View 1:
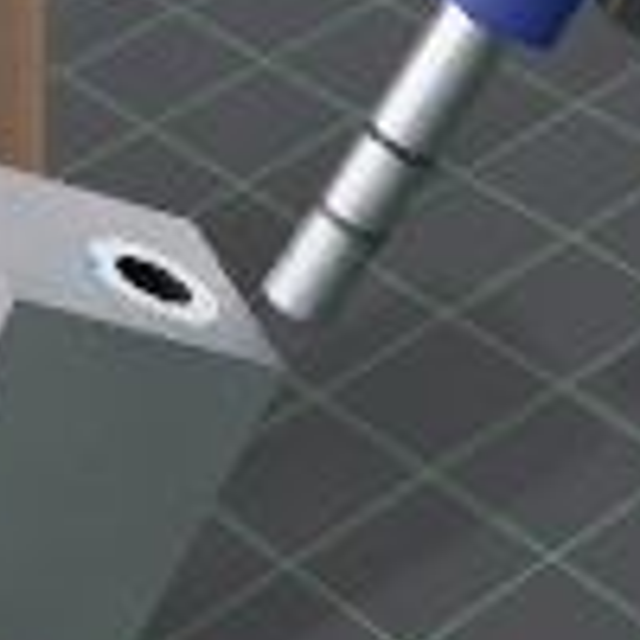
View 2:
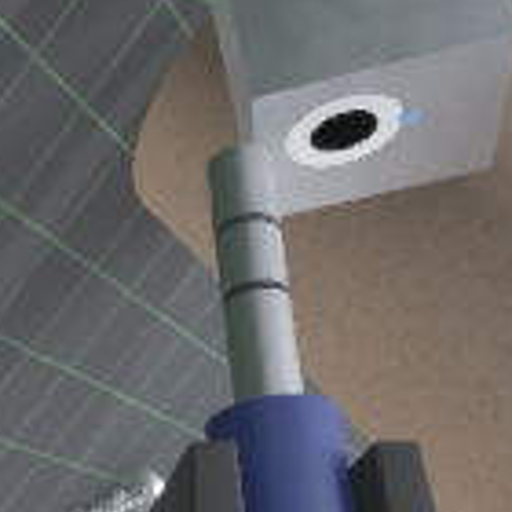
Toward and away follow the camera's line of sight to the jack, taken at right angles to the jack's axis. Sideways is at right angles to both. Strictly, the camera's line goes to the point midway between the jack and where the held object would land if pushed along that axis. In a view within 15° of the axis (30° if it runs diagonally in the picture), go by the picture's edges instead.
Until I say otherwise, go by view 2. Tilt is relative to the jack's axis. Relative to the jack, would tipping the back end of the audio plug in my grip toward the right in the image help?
Yes
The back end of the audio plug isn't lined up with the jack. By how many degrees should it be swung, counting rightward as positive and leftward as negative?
+4°
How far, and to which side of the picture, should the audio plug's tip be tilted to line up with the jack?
4° to the left
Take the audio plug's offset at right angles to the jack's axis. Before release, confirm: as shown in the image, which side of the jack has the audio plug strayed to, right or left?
Left
